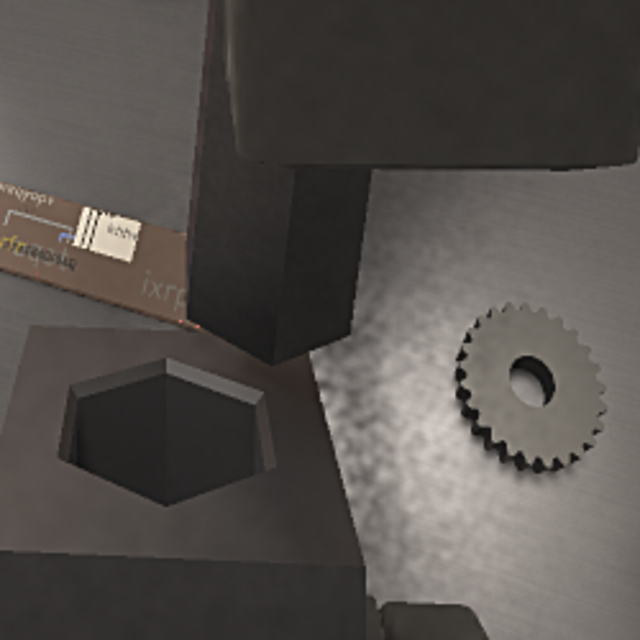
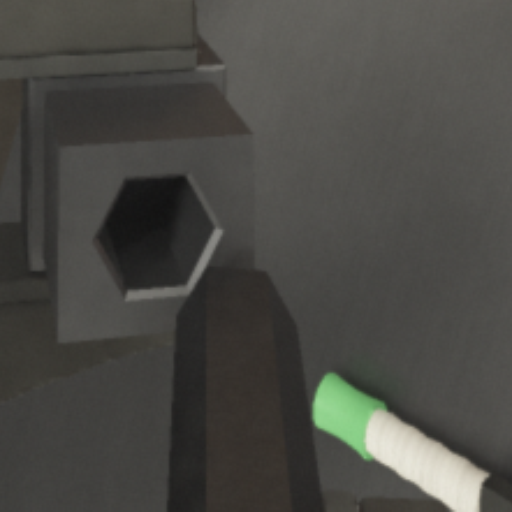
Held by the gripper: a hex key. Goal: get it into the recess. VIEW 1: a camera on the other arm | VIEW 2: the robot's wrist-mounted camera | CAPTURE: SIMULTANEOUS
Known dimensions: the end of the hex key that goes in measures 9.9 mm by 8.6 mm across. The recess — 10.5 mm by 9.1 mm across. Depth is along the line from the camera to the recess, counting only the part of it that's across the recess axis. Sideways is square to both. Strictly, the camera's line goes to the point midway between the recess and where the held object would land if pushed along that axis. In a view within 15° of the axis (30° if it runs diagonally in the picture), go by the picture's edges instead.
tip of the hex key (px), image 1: (262, 301)
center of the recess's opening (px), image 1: (166, 423)
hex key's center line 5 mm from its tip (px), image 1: (271, 219)
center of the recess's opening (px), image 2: (158, 235)
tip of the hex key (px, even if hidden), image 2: (235, 316)
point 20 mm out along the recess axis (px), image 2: (228, 402)
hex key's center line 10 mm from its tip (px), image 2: (240, 412)
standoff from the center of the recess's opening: 3.1 mm
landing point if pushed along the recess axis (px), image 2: (225, 294)
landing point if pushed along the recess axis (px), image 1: (262, 360)
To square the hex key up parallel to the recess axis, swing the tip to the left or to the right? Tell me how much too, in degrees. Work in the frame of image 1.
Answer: 5 degrees right
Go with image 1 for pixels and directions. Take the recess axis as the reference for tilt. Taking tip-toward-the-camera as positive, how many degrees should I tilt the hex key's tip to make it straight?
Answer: 16 degrees
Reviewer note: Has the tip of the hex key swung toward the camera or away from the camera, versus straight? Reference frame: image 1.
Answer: The tip has swung 16° away from the camera.
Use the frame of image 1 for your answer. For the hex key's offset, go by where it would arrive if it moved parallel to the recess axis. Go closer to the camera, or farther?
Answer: Closer.
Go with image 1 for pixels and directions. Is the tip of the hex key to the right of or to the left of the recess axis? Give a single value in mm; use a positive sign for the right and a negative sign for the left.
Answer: +4.9
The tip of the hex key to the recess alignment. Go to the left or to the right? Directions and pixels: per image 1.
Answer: left
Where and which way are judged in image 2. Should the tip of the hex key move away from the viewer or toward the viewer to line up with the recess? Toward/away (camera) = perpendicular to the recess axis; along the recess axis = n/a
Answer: toward
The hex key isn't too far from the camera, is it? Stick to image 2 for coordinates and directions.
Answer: Yes, it is.
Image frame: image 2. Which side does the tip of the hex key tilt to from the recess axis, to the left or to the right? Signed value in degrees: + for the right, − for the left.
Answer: +16
